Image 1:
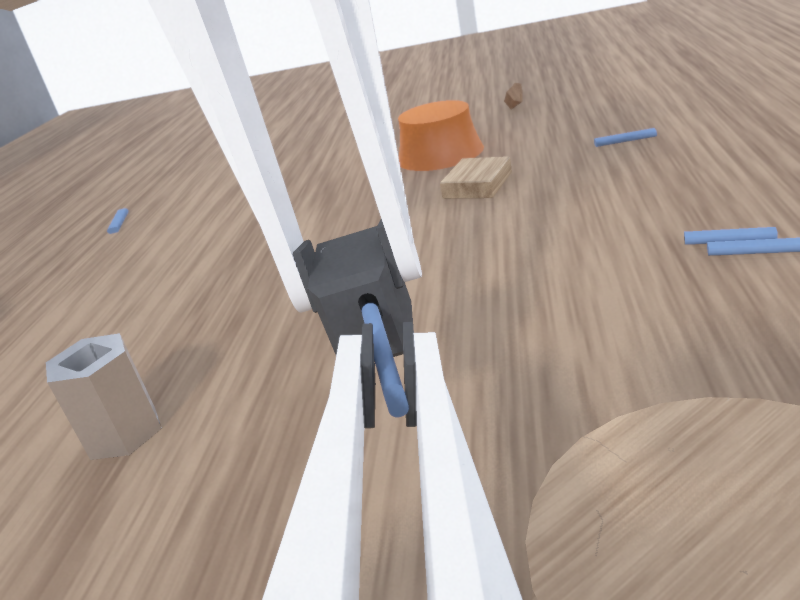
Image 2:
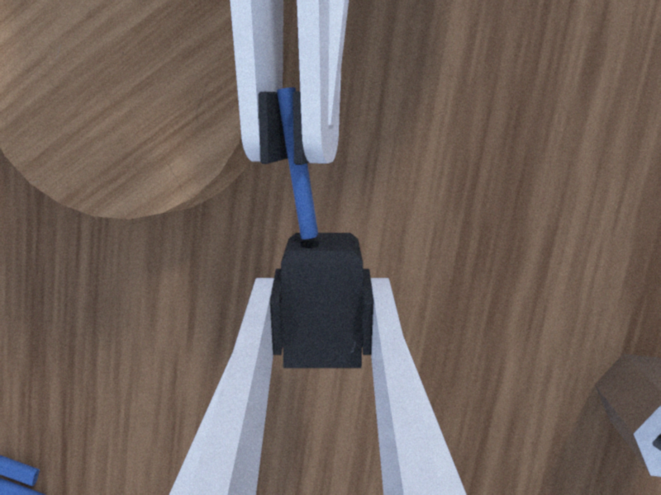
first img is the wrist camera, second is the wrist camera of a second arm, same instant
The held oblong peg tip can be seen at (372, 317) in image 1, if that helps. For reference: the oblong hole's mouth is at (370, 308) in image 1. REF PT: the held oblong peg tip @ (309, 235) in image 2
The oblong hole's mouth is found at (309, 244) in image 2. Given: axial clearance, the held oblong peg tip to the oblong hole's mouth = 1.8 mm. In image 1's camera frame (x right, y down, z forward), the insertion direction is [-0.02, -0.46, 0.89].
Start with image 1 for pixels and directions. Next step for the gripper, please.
Tilt the held oblong peg's tail end 8.0° left and 2.5° to the far side, pivoting on its leading end. Twist it 3.5° counterclockwise, as seen from its tail end. Shift the held oblong peg 1.3 mm to the near side. Then slide it straight in.
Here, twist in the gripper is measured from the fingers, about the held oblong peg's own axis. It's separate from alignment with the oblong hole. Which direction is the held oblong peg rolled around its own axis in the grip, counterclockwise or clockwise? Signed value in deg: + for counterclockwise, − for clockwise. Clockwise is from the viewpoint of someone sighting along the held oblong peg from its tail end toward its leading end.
12.6
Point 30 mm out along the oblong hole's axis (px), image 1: (367, 387)
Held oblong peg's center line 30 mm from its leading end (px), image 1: (393, 392)
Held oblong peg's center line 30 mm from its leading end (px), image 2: (288, 100)
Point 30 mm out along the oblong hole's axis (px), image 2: (308, 107)
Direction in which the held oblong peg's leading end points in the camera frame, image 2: [0.15, 0.96, 0.23]
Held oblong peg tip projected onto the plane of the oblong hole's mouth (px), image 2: (309, 242)
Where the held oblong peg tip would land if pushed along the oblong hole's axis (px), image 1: (372, 313)
